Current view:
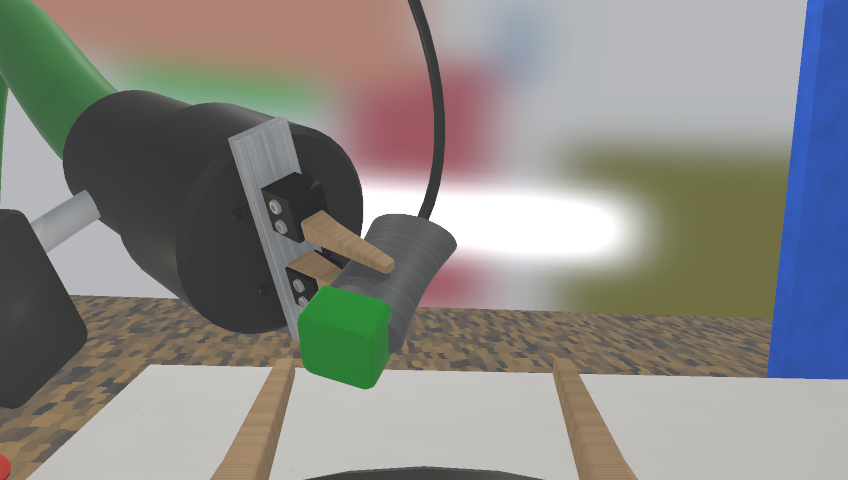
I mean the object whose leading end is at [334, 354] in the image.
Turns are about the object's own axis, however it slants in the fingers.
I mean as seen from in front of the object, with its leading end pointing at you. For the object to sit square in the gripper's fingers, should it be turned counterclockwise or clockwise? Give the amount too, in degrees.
counterclockwise, 9°
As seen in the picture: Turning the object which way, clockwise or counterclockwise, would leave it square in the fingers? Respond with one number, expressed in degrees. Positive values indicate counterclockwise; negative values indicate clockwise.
9
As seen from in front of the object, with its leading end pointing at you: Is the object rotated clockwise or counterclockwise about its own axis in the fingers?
clockwise
